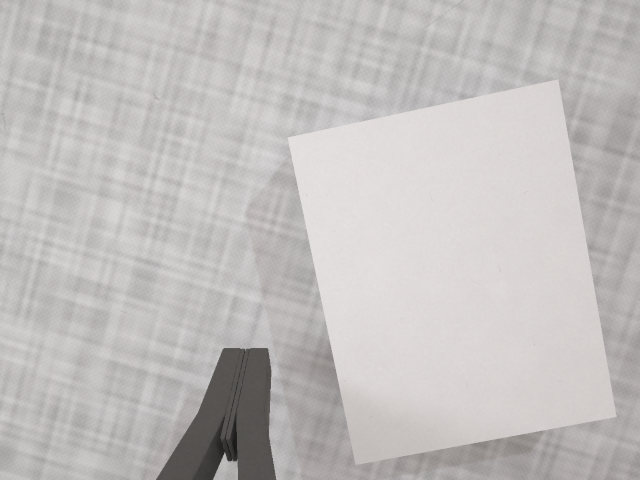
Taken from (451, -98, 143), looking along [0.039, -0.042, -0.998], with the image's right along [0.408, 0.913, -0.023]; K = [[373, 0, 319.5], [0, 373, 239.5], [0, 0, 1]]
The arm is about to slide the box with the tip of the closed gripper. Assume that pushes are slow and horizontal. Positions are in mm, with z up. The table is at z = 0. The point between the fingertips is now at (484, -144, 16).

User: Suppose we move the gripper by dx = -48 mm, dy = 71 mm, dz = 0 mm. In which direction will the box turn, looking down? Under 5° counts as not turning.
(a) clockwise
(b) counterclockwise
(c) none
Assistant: a

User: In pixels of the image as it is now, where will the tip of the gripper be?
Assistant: (378, 147)

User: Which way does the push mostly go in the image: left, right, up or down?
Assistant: up

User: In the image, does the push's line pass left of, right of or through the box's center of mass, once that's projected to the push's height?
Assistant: Left of it
